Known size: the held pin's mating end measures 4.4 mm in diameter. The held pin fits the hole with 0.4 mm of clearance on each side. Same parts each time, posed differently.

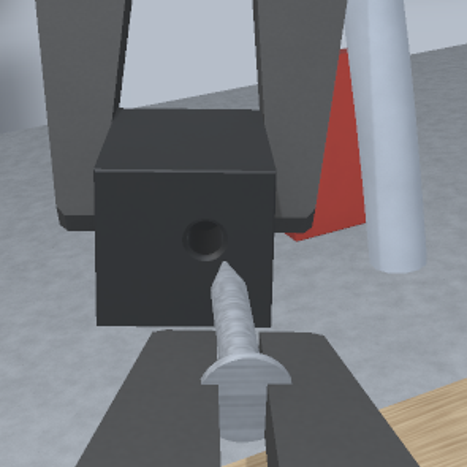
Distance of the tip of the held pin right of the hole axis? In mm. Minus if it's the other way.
+2.5
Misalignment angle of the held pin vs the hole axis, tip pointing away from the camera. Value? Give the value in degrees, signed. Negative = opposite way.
-3
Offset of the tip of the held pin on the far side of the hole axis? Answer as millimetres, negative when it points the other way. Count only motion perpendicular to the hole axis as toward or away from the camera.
-0.3
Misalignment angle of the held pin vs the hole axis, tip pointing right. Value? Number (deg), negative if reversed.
-3

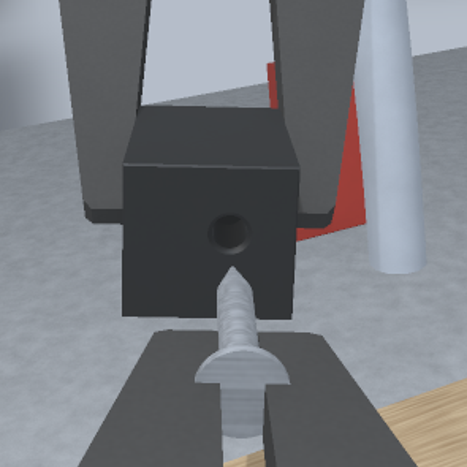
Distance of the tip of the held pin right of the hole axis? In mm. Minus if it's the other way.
0.0
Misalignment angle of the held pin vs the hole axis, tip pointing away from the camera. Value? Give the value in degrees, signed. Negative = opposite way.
0
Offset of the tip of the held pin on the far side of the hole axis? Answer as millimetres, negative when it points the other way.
0.0
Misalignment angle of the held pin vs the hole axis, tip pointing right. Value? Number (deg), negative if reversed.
0

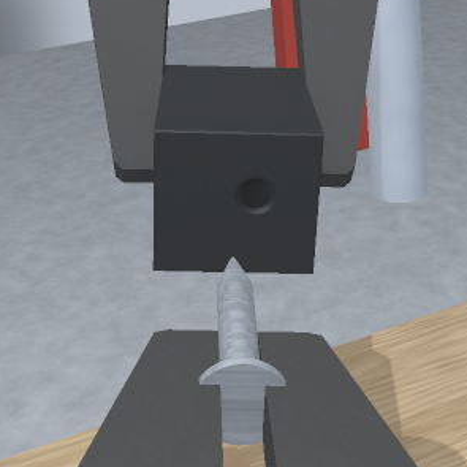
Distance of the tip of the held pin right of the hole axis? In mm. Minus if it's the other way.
-4.0
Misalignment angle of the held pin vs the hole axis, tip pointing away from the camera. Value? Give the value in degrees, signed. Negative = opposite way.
0
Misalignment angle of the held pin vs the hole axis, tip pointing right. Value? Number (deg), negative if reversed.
0
